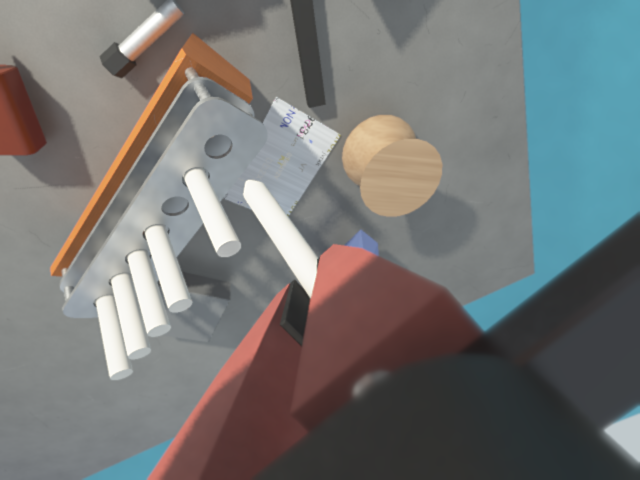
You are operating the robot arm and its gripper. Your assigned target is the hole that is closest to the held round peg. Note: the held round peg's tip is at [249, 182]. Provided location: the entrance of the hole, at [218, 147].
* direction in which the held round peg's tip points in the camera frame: [-0.52, -0.68, 0.51]
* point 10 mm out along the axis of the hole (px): [225, 160]
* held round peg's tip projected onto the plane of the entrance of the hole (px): [228, 148]
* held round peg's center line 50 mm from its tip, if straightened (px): [299, 270]

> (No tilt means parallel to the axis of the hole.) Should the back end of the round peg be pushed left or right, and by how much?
Left, 3°

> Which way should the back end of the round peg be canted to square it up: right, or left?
It should be canted left.

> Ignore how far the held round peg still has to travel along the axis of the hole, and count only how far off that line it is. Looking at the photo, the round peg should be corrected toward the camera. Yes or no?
Yes

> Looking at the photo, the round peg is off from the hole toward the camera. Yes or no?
No

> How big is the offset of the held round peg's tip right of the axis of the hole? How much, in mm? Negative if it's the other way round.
3.9

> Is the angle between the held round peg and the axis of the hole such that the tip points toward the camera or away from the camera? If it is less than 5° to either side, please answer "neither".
neither
